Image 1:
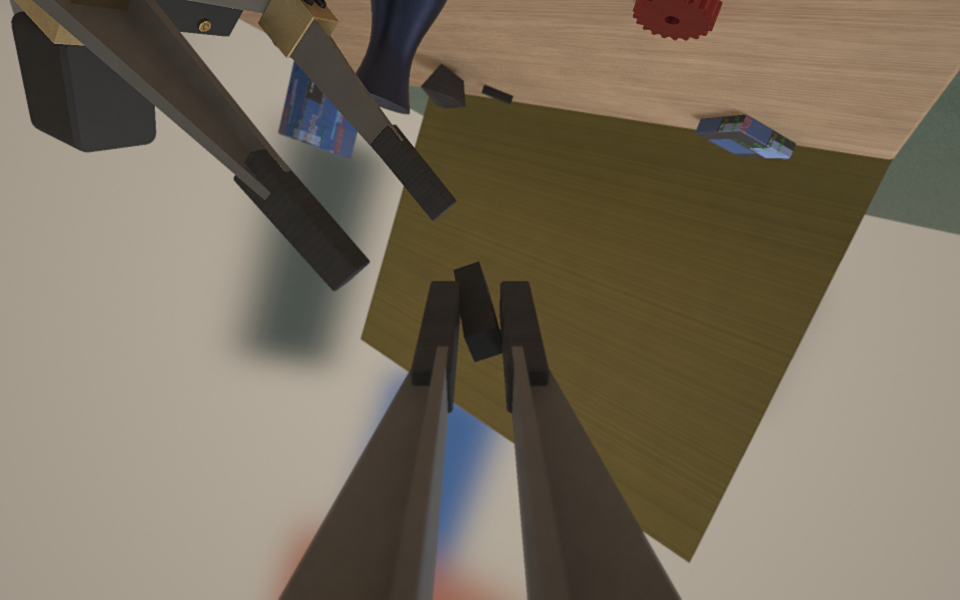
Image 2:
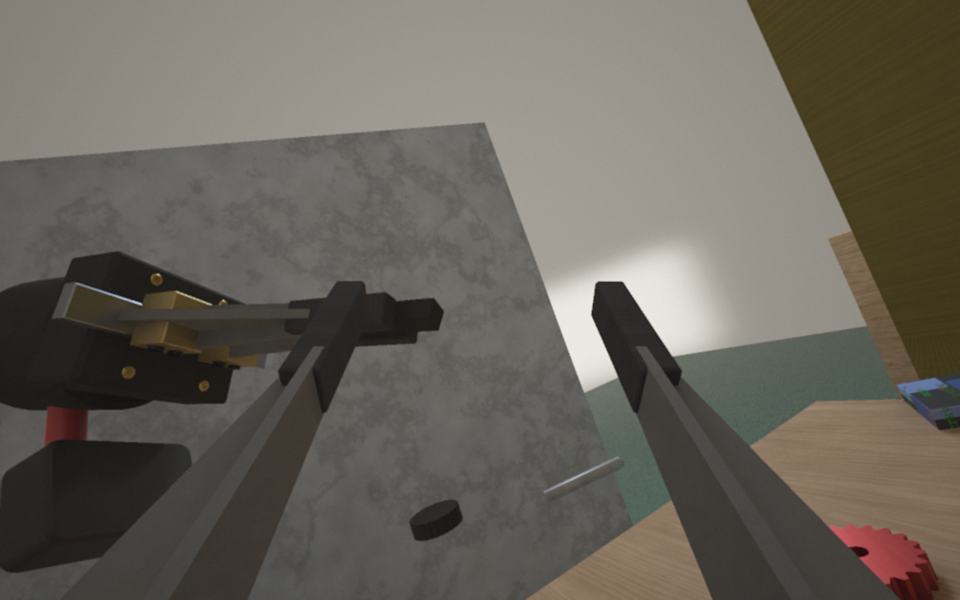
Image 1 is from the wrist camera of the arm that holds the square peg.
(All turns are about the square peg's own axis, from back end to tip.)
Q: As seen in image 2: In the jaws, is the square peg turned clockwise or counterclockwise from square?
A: clockwise
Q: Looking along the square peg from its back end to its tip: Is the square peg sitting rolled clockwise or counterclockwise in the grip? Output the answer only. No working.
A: counterclockwise
